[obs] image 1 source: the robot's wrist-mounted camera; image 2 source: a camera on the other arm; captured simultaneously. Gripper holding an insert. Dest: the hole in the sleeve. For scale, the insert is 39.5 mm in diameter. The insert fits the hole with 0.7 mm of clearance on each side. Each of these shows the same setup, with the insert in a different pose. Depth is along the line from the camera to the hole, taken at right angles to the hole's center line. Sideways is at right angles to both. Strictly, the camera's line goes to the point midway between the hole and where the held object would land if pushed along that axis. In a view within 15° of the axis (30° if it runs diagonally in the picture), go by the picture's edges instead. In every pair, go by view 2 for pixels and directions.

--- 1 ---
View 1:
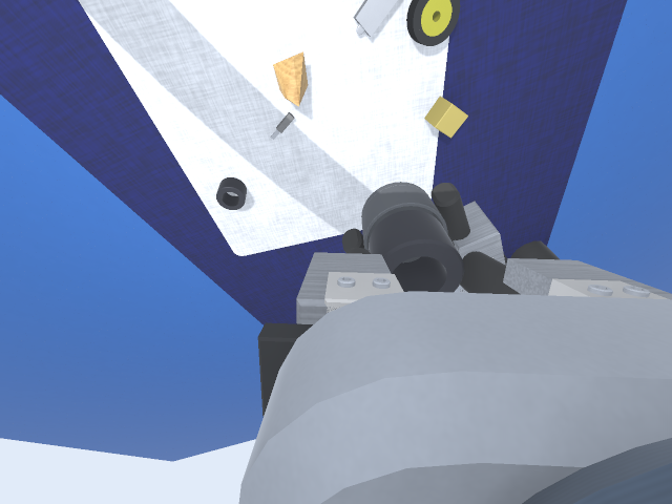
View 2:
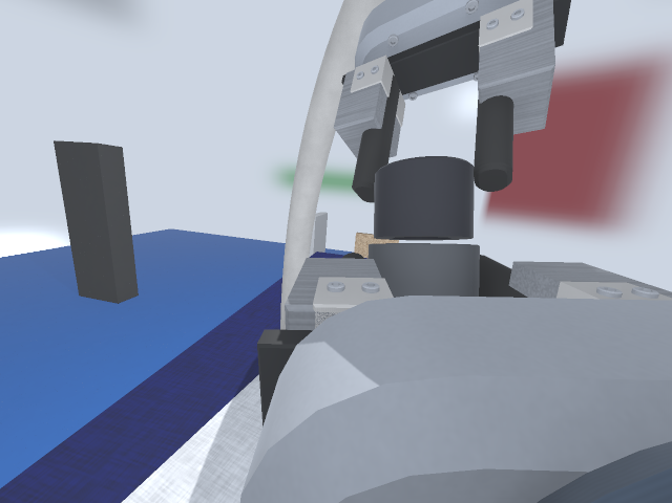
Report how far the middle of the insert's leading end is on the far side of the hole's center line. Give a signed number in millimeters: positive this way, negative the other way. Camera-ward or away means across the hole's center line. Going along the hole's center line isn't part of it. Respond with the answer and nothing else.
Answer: 0
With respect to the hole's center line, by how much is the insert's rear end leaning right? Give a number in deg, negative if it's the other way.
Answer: 0
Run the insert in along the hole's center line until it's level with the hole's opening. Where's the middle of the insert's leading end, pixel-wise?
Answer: x=420, y=244

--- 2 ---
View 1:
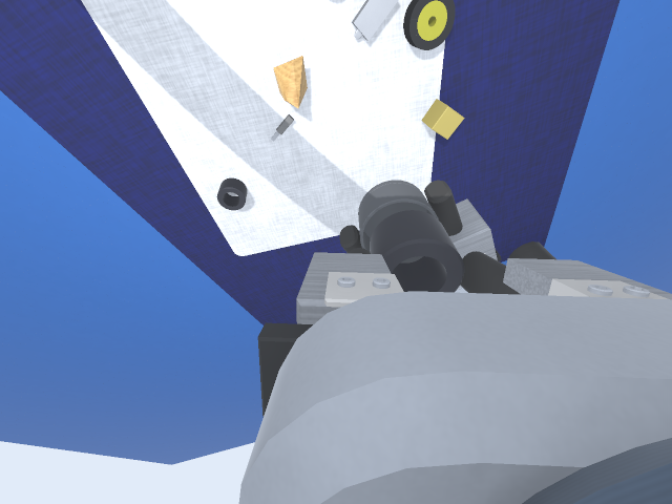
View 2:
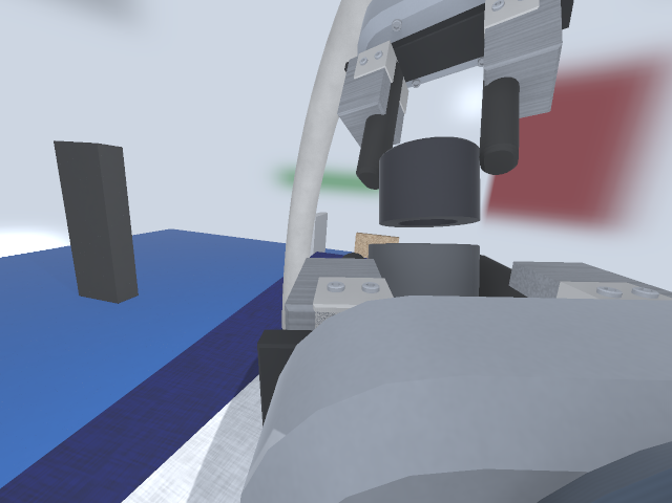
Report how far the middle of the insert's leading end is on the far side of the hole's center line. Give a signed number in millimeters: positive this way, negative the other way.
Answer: 0
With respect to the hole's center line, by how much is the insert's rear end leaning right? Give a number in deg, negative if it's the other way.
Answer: -1
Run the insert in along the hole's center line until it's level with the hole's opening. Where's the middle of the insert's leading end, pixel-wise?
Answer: x=426, y=244

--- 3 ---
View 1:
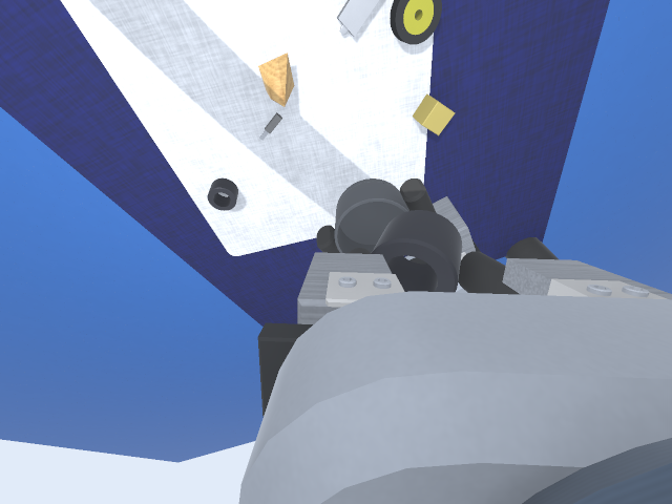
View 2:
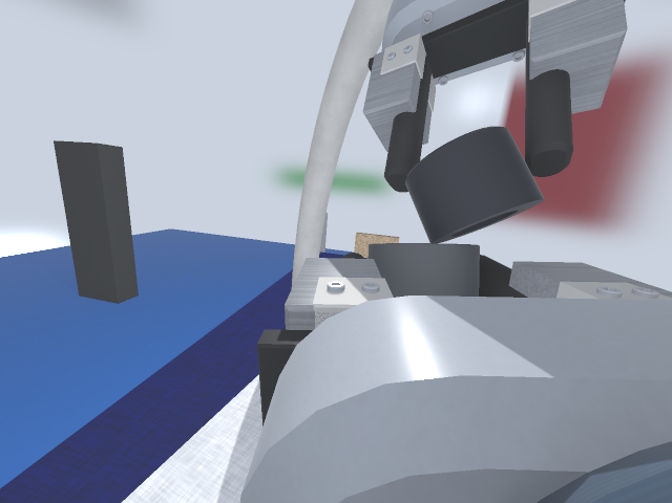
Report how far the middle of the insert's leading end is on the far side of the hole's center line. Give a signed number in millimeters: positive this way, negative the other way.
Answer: -4
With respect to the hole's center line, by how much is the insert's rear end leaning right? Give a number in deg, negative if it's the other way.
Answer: -22
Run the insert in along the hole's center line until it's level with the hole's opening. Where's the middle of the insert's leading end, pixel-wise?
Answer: x=482, y=245

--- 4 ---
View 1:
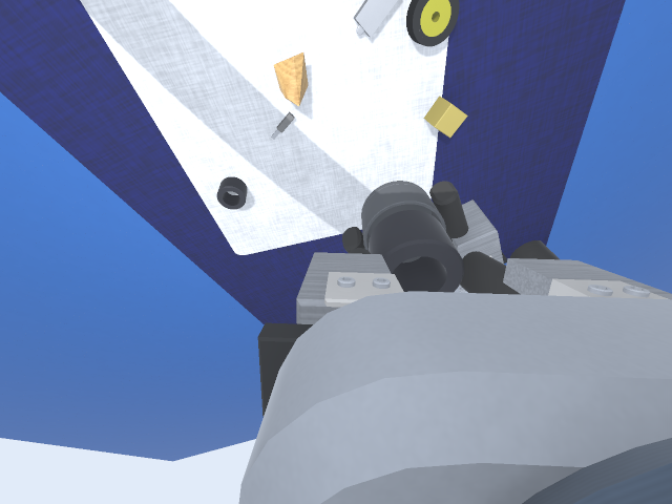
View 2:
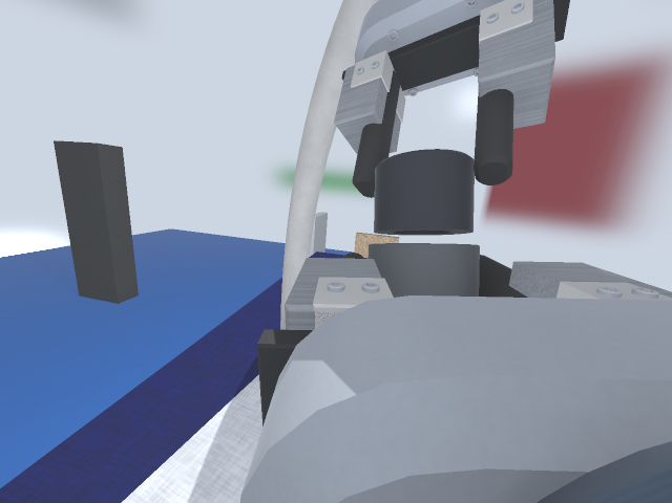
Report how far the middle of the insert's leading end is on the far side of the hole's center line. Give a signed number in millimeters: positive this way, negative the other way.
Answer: 0
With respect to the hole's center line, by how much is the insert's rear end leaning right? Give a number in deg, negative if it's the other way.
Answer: 0
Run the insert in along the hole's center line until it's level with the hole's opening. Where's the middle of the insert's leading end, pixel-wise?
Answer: x=420, y=244

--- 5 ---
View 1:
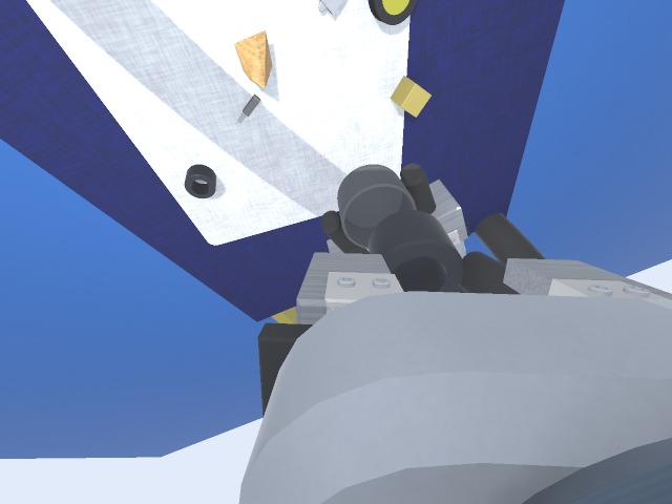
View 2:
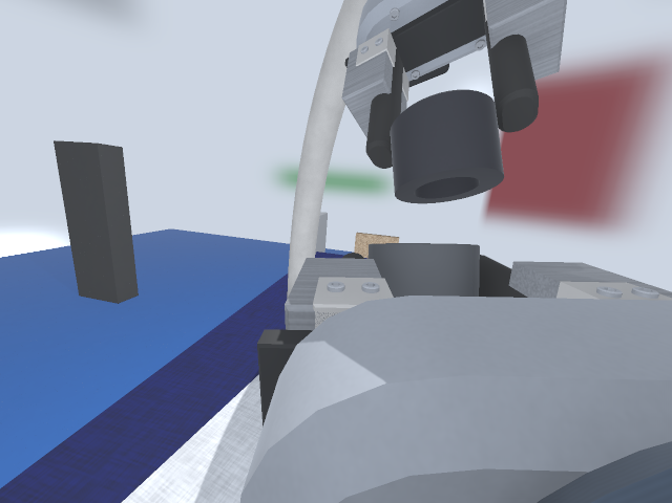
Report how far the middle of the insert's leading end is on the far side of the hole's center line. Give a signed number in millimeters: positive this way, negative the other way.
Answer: -4
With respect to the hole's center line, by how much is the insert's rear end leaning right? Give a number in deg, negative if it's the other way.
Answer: -6
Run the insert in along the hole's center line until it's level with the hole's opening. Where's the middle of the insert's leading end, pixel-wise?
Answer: x=444, y=244

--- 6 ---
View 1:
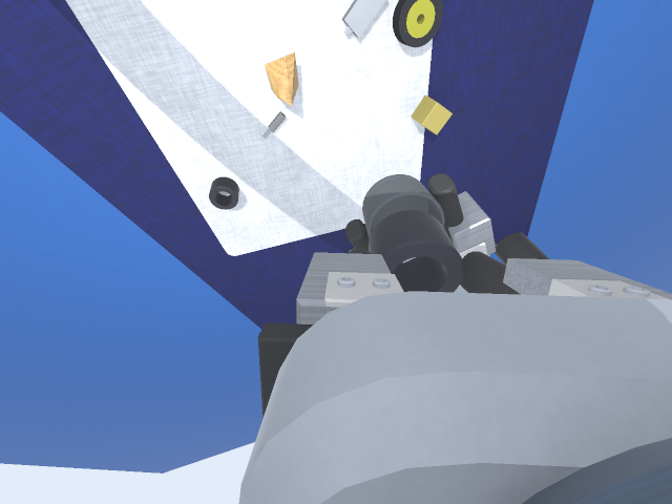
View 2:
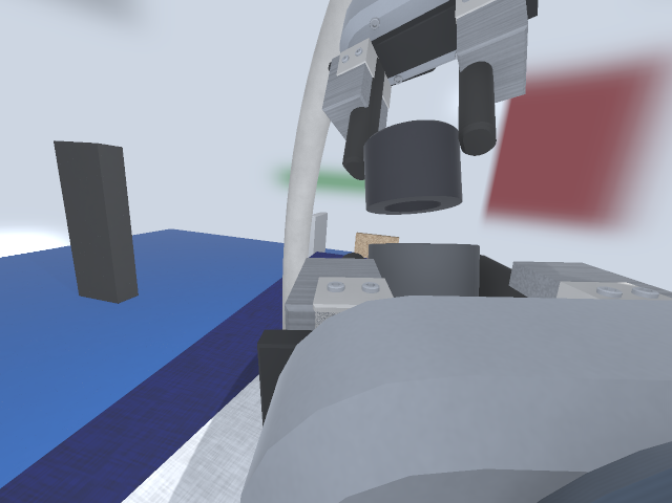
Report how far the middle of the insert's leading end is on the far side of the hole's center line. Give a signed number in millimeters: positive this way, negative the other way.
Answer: 1
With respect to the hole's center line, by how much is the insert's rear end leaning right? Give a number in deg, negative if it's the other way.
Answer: -3
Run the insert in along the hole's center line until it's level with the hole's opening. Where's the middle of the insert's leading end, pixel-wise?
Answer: x=411, y=244
